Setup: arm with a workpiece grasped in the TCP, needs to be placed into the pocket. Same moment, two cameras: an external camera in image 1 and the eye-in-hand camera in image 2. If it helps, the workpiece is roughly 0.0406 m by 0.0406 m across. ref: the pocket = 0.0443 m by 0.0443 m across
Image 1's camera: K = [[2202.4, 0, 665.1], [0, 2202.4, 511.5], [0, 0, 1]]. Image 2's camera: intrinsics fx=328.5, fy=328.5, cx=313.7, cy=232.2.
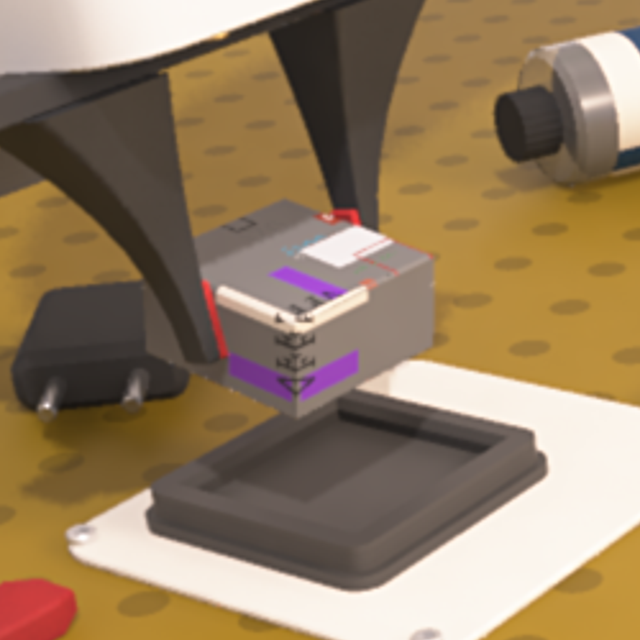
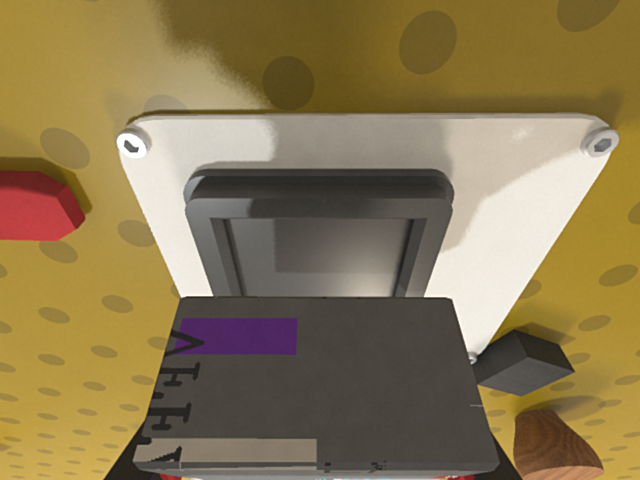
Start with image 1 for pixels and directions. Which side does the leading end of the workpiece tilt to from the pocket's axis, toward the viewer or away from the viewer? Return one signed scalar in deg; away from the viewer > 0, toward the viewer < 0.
6

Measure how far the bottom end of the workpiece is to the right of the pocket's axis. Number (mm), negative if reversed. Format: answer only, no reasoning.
-7

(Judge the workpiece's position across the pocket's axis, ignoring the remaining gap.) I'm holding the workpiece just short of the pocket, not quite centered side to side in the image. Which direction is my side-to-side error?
Leftward.

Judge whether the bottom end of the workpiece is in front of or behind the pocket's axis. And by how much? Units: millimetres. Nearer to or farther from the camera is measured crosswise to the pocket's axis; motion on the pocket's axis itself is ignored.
behind, 7 mm

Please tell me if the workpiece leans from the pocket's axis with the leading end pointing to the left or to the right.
left

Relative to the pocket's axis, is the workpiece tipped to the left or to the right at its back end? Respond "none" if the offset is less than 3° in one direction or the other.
right

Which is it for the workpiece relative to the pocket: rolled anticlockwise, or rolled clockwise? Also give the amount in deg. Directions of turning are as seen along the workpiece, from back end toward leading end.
clockwise, 1°
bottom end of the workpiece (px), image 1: (291, 351)
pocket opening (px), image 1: (344, 460)
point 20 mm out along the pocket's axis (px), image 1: (331, 370)
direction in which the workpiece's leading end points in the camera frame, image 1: [-0.07, 0.85, 0.53]
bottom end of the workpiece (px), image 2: (315, 344)
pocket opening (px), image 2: (318, 287)
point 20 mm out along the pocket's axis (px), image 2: (317, 357)
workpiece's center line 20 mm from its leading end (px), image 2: (315, 467)
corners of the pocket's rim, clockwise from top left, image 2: (220, 224), (416, 224), (388, 332), (247, 331)
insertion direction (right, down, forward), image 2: [0.01, -0.66, 0.75]
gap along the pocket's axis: 23 mm
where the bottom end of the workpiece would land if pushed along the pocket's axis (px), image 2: (316, 261)
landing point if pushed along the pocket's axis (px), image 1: (307, 451)

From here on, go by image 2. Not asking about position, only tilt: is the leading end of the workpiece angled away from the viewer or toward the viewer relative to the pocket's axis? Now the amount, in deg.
toward, 9°

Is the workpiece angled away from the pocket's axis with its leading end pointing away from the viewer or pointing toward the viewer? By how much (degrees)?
toward, 9°
